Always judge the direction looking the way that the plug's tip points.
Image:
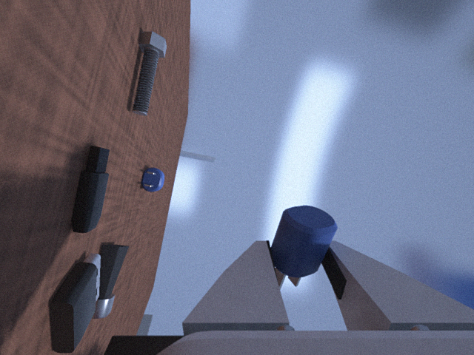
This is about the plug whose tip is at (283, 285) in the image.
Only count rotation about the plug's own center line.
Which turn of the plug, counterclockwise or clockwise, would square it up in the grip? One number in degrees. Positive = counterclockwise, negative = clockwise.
-29
